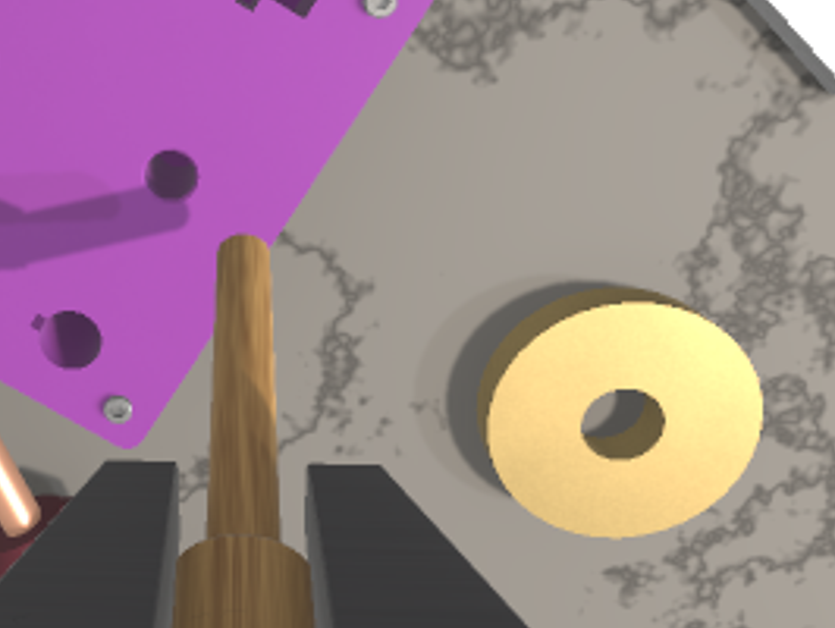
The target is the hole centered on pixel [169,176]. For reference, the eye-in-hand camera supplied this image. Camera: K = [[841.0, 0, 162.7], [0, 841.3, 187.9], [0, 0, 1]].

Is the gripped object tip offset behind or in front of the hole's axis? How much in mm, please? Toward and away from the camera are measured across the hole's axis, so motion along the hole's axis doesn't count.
5.2 mm behind
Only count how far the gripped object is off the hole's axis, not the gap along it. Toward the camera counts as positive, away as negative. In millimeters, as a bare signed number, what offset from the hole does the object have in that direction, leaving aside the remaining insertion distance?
-5.2
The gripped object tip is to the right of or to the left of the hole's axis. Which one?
Right
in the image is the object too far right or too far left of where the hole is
too far right
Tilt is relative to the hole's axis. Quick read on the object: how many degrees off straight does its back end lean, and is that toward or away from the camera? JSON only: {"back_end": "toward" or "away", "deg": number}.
{"back_end": "away", "deg": 21}
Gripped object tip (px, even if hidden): (243, 251)
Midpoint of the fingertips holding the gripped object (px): (241, 499)
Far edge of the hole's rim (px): (167, 200)
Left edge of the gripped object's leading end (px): (221, 249)
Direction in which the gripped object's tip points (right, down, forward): [0.08, -0.59, 0.80]
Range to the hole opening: 11.0 cm
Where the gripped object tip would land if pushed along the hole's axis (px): (242, 222)
